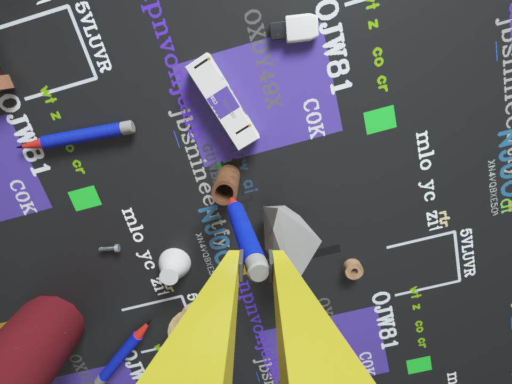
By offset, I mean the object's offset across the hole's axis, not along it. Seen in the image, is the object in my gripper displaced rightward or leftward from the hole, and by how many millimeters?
Rightward, 5.1 mm
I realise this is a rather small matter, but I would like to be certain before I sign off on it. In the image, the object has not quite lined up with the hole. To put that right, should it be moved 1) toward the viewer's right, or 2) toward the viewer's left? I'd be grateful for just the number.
2
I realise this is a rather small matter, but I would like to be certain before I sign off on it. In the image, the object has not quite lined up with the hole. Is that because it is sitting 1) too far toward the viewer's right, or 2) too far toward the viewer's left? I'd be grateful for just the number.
1
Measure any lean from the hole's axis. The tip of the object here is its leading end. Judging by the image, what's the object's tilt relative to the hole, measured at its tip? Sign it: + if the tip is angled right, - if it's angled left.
-11°
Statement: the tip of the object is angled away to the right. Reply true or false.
false
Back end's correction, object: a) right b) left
b
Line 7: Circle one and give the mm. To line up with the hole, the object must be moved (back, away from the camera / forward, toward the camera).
Back, away from the camera, 1.9 mm
